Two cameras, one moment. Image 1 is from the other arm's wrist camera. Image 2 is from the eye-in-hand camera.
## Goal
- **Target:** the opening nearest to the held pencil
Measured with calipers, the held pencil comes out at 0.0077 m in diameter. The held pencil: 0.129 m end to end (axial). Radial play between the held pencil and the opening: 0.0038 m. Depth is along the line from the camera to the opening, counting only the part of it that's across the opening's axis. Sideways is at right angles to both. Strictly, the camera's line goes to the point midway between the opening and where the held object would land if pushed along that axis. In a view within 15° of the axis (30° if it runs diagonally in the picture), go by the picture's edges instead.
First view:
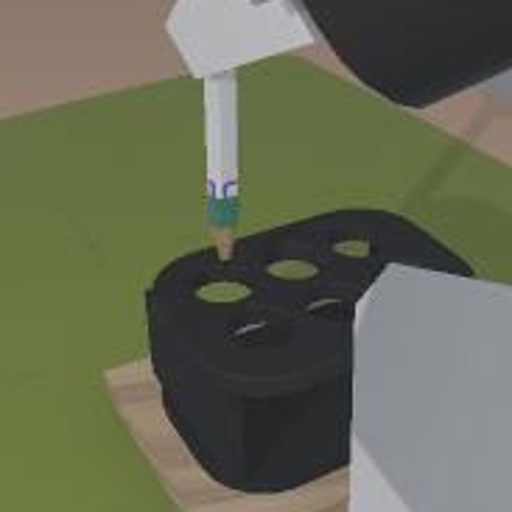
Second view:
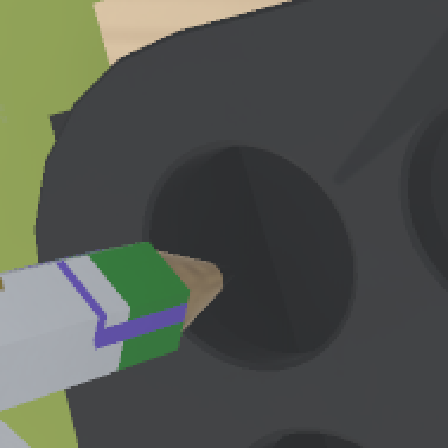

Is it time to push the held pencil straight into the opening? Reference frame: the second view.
Yes. It's lined up and straight, so push it straight in.
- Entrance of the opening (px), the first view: (222, 282)
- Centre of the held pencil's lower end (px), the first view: (225, 269)
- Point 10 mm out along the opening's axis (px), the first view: (221, 248)
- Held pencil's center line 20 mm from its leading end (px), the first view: (223, 197)
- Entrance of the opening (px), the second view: (244, 253)
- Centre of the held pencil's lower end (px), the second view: (228, 272)
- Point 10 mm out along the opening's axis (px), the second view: (182, 270)
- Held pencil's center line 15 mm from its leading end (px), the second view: (127, 301)
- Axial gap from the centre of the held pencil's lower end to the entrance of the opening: 0.0043 m
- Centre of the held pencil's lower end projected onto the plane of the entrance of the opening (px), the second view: (254, 265)
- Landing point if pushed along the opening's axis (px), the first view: (226, 284)
